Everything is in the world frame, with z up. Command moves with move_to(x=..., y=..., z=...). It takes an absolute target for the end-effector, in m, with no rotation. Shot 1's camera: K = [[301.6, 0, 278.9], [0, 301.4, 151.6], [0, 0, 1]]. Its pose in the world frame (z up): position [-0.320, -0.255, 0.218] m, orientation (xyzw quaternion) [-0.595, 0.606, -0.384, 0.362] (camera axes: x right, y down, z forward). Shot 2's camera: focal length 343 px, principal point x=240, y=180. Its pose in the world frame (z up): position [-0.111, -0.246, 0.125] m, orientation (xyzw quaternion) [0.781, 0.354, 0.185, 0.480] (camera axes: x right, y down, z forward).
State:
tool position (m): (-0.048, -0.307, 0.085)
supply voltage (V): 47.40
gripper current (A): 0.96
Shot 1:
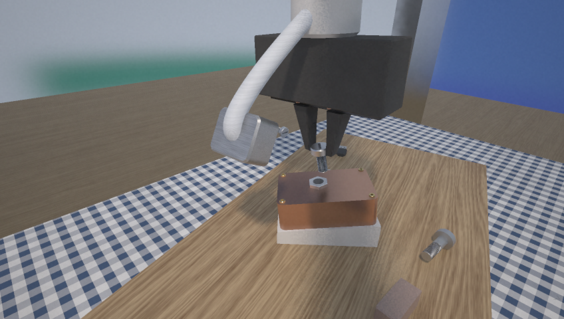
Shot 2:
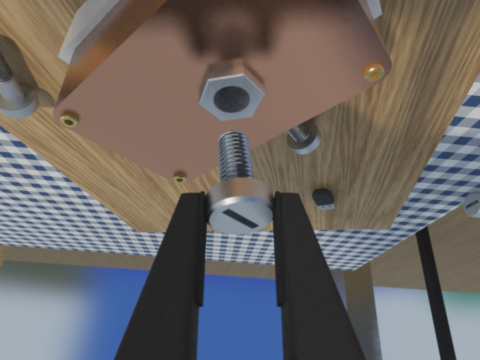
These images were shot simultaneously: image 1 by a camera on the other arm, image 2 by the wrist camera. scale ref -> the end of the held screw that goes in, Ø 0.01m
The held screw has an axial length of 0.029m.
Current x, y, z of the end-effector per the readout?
(-0.048, -0.307, 0.085)

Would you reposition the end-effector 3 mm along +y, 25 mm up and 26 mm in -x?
move_to(x=-0.074, y=-0.304, z=0.110)

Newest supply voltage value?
47.40 V
